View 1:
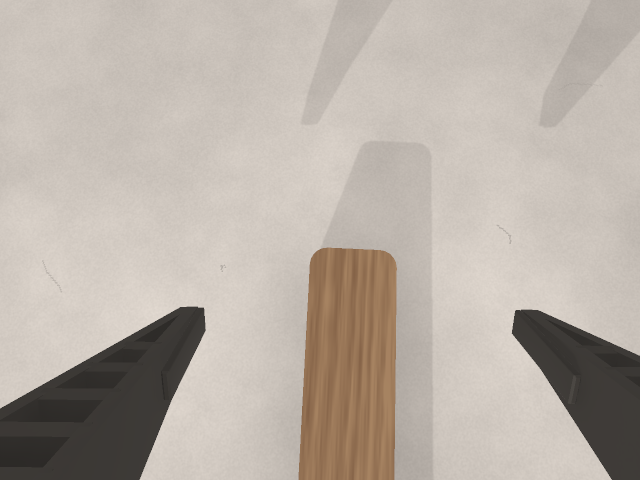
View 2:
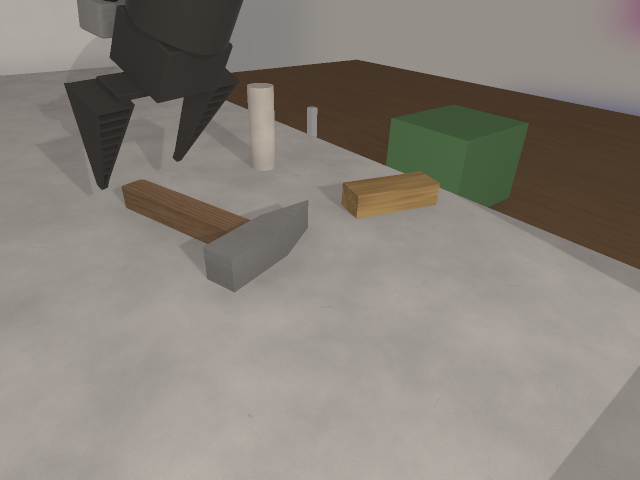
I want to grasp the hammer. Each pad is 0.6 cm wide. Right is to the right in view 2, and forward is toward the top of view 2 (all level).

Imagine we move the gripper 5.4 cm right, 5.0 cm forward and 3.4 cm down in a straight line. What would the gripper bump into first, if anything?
The hammer
